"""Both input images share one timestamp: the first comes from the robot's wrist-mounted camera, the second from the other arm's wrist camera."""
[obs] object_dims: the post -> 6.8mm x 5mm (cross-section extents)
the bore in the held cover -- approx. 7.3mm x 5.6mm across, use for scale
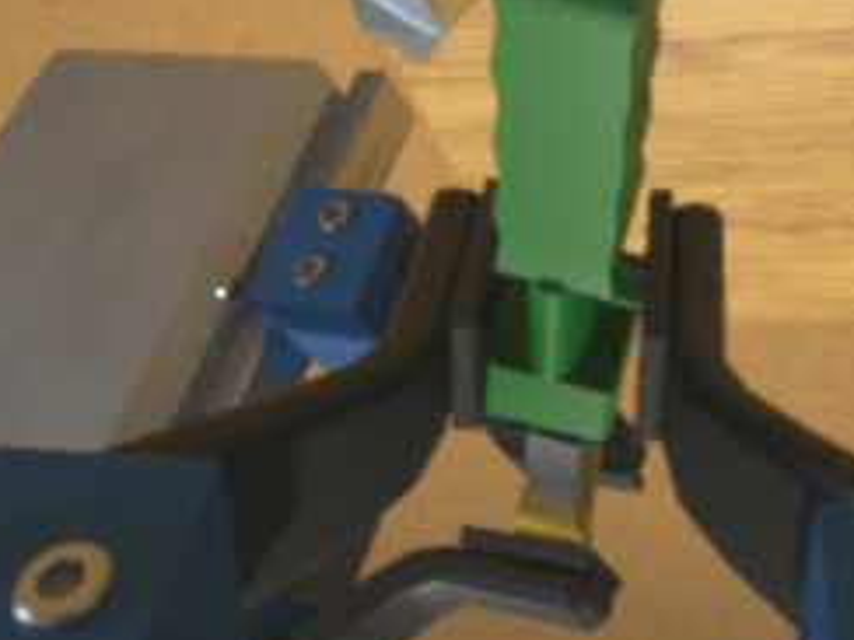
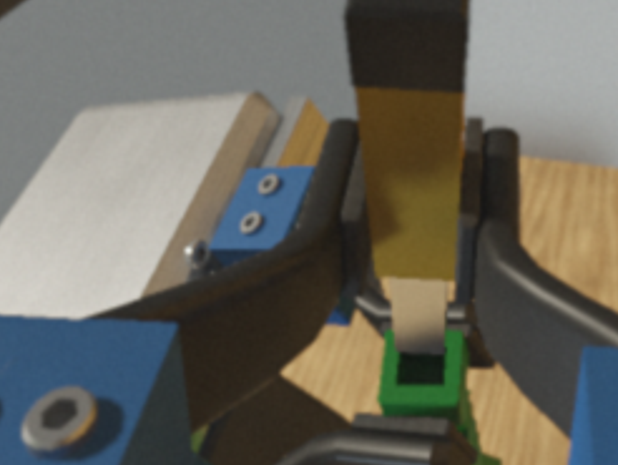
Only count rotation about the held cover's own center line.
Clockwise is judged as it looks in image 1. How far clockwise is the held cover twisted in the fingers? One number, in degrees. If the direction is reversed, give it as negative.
10

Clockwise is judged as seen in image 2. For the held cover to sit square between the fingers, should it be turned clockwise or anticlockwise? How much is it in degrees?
Clockwise, 10 degrees

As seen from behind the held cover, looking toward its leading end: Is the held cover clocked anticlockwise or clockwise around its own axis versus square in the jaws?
Clockwise
